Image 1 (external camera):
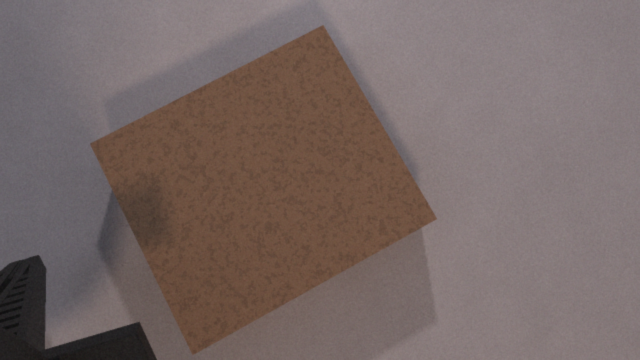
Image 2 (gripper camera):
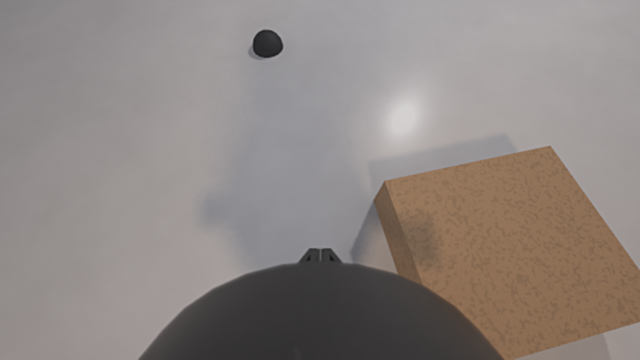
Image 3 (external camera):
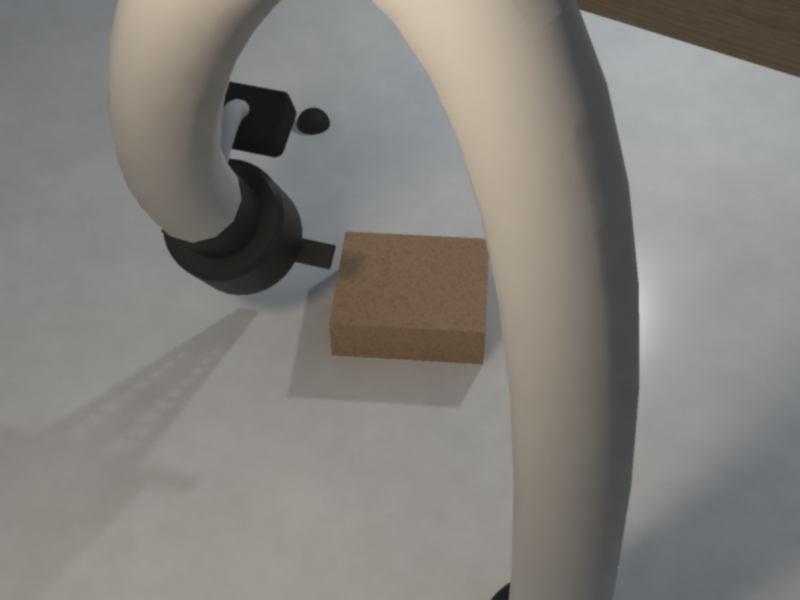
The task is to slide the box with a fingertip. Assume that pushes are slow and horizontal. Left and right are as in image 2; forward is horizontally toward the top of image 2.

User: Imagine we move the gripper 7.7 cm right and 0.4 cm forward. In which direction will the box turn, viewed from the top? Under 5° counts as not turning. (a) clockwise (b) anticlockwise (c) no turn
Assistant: c

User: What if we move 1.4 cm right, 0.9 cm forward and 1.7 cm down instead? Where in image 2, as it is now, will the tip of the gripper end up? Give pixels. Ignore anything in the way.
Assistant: [341, 244]
